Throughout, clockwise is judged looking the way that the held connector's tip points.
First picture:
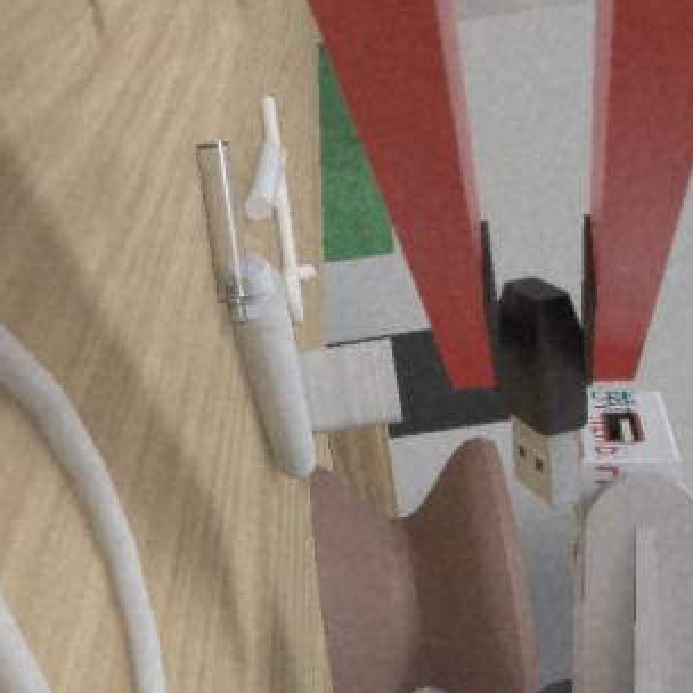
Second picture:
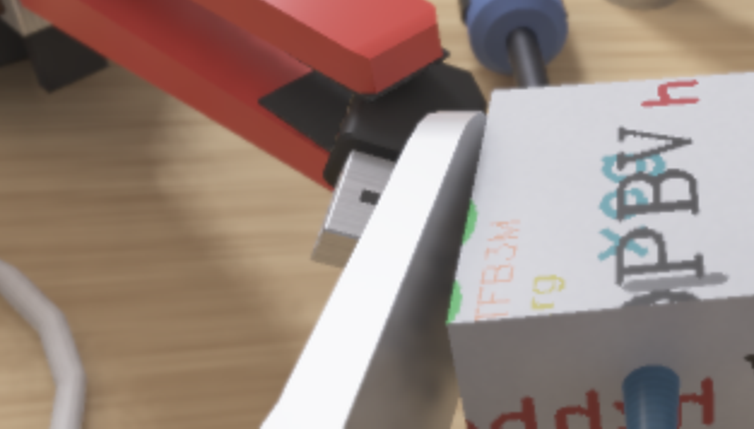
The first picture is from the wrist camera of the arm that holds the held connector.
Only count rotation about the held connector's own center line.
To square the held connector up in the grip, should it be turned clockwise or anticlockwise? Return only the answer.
clockwise
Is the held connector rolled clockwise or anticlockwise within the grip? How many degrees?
anticlockwise, 28°
